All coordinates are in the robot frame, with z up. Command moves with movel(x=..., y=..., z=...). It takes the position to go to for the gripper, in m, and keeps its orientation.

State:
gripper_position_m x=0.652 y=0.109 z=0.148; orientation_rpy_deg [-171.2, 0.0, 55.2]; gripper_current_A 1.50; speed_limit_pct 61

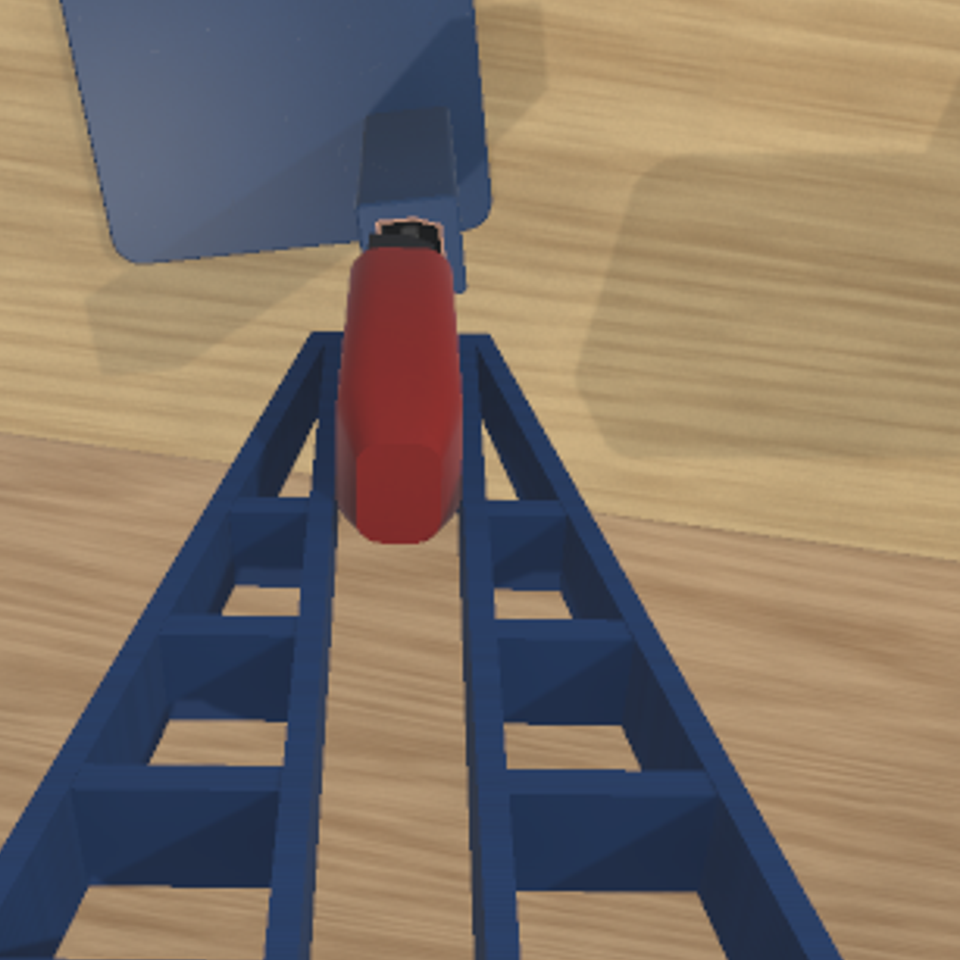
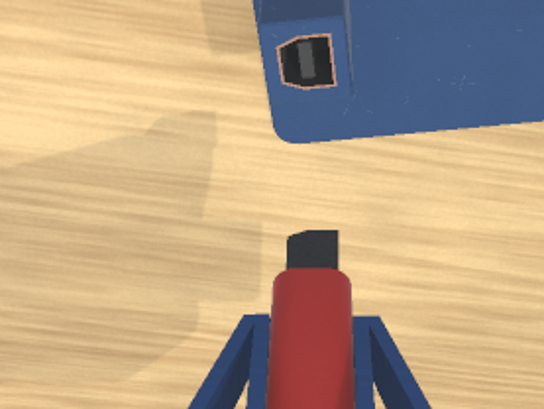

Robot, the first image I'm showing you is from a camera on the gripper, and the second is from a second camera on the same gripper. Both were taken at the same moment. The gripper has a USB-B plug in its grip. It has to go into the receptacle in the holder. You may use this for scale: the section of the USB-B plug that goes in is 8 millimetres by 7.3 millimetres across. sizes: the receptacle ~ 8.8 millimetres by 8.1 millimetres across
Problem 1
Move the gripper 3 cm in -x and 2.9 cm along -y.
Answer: movel(x=0.622, y=0.080, z=0.148)
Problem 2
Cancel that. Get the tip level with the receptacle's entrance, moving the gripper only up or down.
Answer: movel(x=0.652, y=0.109, z=0.114)
